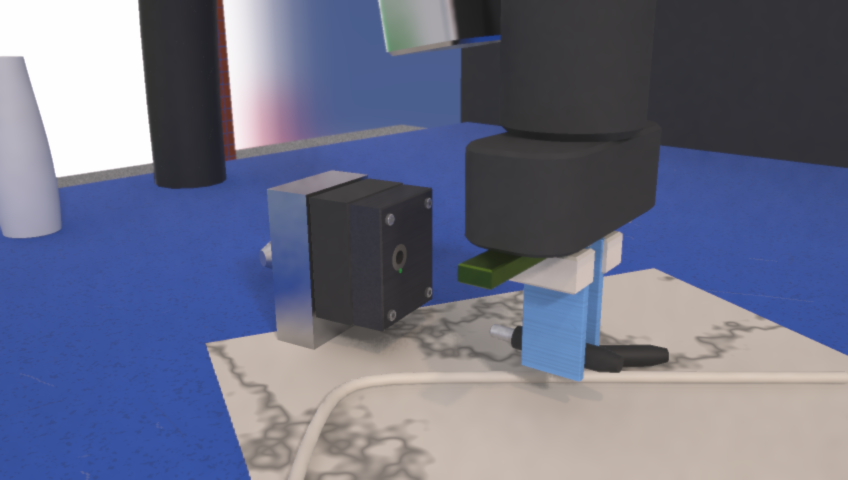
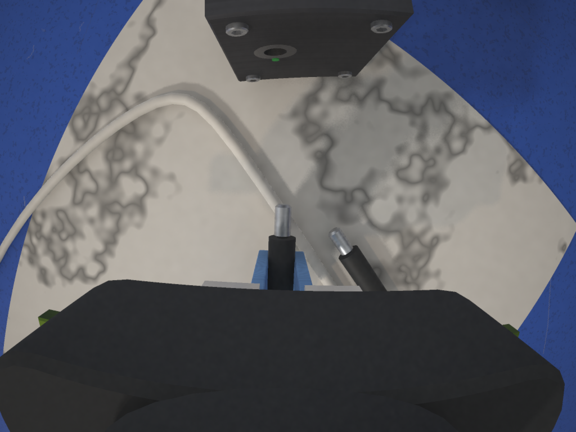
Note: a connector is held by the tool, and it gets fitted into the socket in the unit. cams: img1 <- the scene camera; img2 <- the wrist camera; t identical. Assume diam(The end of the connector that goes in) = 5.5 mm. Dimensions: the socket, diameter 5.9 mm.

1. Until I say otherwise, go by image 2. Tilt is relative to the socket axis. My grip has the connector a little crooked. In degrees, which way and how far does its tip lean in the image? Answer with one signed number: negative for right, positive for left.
-6°
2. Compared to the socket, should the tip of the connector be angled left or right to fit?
Left.
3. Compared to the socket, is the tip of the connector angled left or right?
Right.
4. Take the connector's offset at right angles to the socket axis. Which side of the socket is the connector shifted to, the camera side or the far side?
The far side, 23 mm.
